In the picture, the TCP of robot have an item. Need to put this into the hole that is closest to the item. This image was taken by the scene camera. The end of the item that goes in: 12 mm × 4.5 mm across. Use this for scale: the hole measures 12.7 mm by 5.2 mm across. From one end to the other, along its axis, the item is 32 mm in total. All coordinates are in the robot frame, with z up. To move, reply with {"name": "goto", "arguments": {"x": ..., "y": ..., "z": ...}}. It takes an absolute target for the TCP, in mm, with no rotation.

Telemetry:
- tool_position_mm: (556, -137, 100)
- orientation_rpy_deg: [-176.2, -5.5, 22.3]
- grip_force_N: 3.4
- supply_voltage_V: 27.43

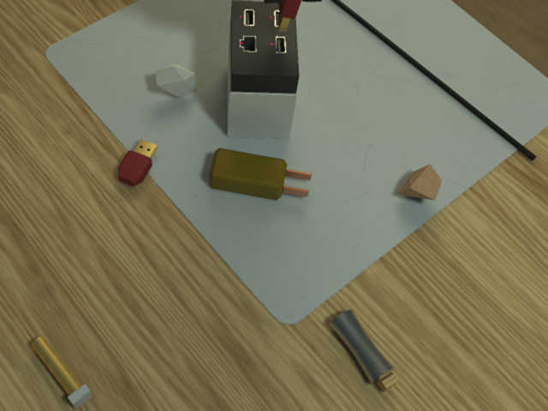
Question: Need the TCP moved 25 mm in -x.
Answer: {"name": "goto", "arguments": {"x": 531, "y": -137, "z": 100}}
